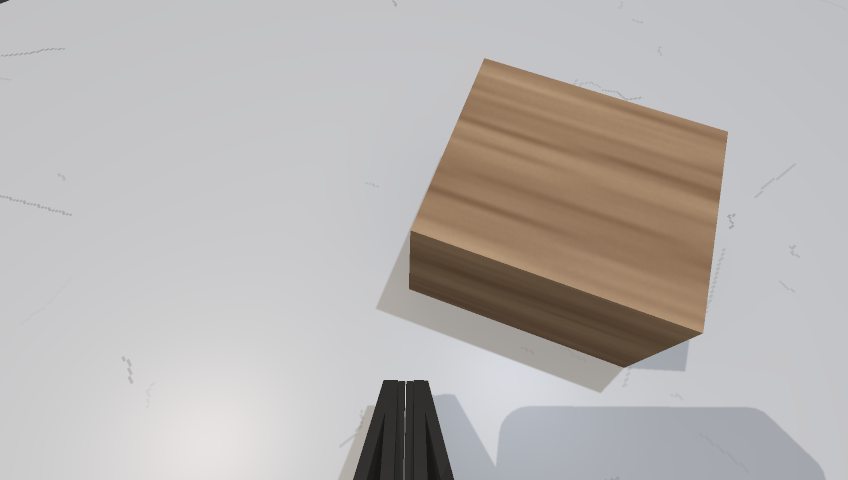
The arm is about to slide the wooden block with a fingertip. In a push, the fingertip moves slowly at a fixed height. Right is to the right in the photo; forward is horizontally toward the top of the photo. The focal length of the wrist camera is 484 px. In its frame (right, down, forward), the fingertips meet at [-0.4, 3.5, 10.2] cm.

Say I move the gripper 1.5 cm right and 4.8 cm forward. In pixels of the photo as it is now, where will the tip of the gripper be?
[466, 205]

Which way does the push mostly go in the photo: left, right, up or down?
up

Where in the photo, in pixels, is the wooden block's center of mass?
[555, 216]

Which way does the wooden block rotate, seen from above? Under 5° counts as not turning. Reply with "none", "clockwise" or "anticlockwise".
clockwise

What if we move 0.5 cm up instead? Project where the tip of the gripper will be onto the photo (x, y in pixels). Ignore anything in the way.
[405, 401]

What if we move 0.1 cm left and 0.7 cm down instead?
[400, 407]

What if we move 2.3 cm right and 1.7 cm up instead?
[535, 394]
